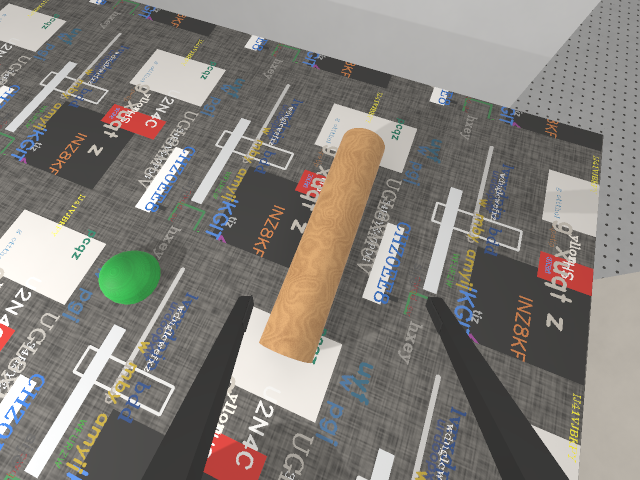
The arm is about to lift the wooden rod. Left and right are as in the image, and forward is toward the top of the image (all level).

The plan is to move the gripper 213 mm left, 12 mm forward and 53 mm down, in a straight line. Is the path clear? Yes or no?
Yes
